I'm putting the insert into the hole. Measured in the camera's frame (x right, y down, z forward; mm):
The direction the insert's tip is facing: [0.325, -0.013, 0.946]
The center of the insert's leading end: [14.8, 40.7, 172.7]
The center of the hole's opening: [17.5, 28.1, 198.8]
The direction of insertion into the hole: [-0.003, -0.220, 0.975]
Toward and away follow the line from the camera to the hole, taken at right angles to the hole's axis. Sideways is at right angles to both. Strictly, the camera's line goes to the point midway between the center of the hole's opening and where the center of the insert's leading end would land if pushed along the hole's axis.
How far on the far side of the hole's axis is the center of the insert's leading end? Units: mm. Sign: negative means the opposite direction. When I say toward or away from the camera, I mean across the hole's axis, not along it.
5.8
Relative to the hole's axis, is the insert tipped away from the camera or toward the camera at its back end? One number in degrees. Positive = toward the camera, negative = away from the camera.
16
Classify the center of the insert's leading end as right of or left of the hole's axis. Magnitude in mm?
left, 4.2 mm
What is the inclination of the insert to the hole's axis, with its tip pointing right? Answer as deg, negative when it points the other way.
16
